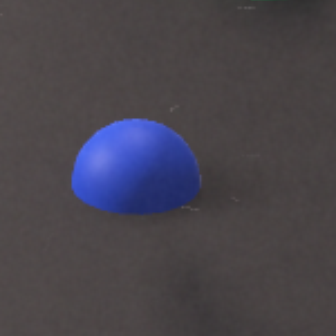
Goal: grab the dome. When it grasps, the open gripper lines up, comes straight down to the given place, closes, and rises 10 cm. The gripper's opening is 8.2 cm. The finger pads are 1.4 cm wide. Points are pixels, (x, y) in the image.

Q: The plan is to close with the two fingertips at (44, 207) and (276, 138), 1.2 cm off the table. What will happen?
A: It slips out of the fingers as they lift.
